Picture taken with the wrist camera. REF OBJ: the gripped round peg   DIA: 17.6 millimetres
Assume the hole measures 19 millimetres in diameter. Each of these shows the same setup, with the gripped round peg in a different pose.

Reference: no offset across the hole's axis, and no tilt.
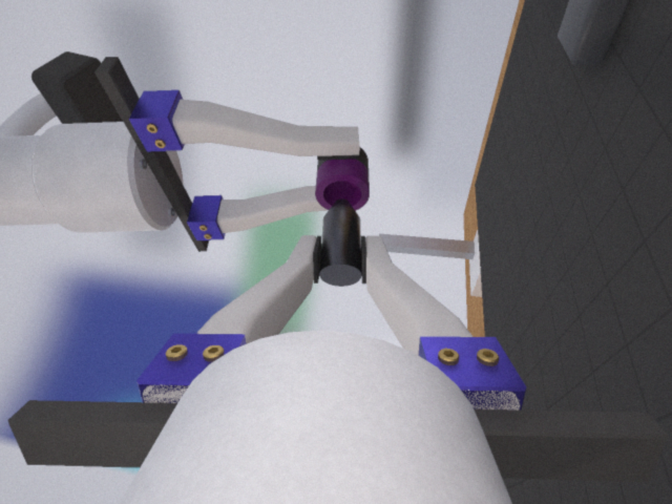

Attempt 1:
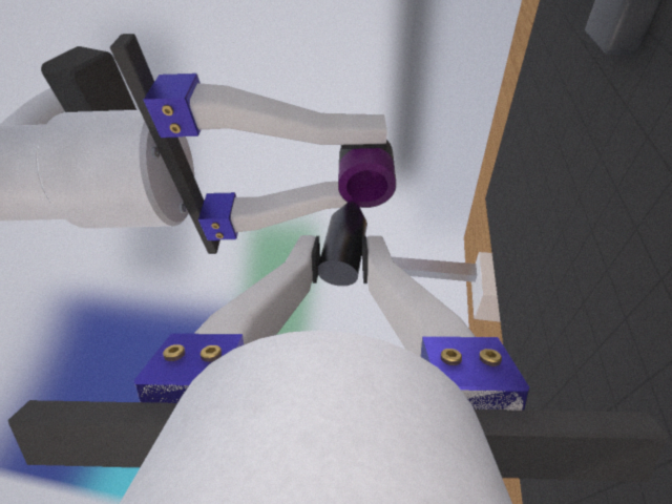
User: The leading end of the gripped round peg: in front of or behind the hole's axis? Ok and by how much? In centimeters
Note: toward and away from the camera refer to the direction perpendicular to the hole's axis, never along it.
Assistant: 1.2 cm behind
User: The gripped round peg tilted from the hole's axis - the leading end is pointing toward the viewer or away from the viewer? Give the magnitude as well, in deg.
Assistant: 1° away
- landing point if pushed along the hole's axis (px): (352, 206)

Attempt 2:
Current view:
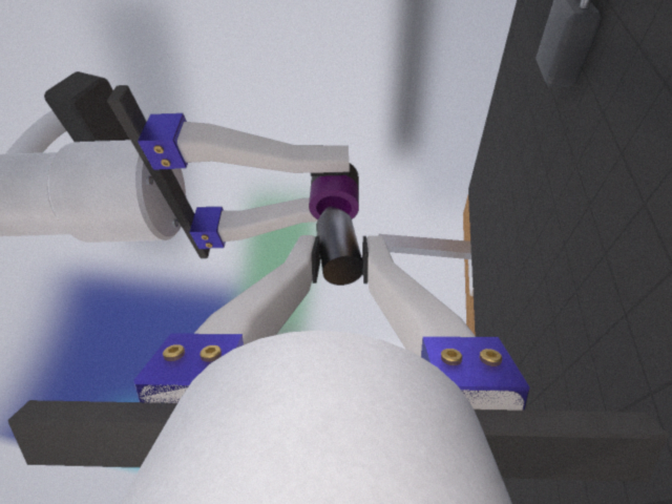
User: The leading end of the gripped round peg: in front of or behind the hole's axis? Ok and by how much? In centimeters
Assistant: 0.9 cm in front
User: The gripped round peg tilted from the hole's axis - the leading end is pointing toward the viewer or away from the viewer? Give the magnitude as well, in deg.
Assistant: 12° away
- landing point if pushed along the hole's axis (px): (332, 195)

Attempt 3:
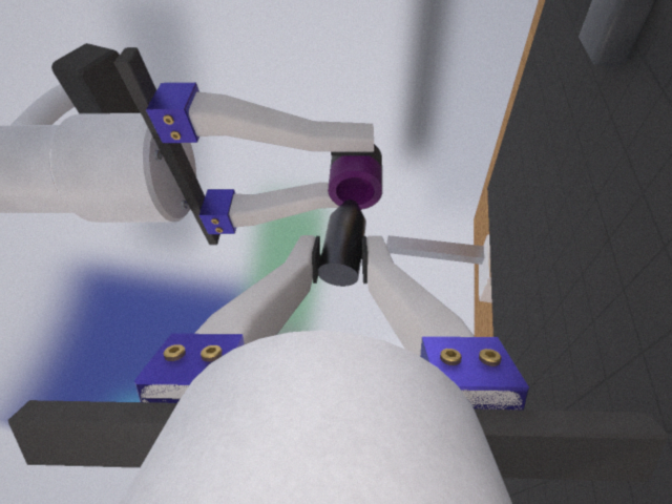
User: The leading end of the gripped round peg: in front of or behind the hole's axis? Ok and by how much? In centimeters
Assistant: 0.2 cm behind
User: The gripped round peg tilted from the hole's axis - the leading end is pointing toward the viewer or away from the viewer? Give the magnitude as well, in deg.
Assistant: 0°
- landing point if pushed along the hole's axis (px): (351, 194)
